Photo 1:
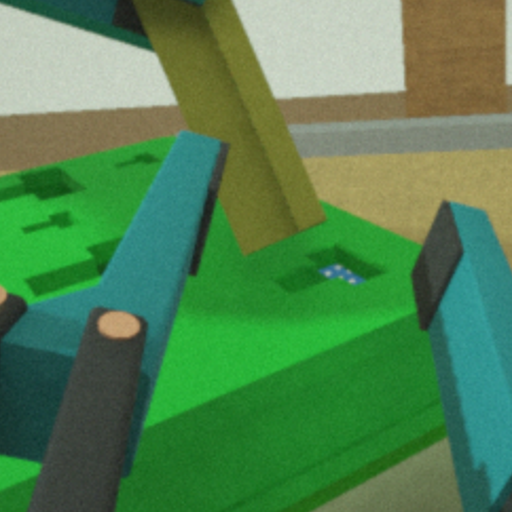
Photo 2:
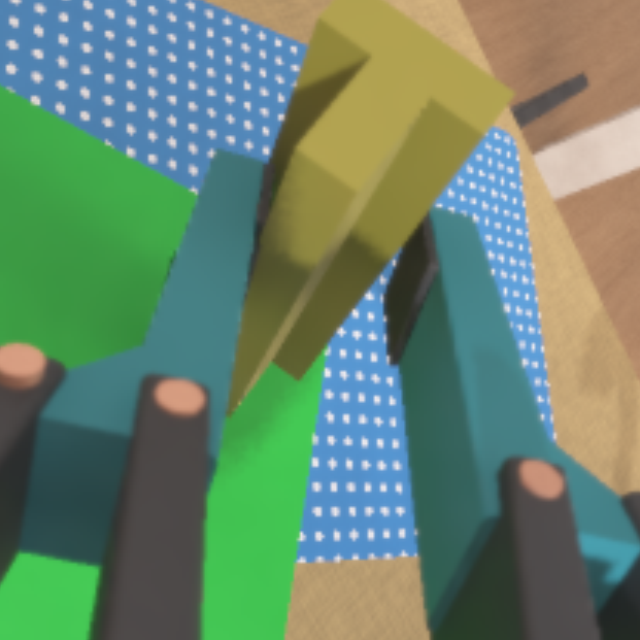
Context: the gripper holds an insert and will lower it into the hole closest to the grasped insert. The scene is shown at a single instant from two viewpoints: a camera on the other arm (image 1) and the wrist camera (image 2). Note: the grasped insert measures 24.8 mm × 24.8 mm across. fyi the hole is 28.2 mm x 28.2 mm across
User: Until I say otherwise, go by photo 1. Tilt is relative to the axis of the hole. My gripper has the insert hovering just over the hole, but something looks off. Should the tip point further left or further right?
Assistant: Further left.
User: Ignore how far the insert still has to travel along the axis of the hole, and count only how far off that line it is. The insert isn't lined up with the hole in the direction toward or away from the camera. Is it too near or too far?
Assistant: Too near
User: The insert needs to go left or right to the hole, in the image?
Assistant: Right
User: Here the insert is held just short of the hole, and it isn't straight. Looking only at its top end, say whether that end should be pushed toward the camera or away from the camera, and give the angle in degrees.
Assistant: Toward the camera, 24°
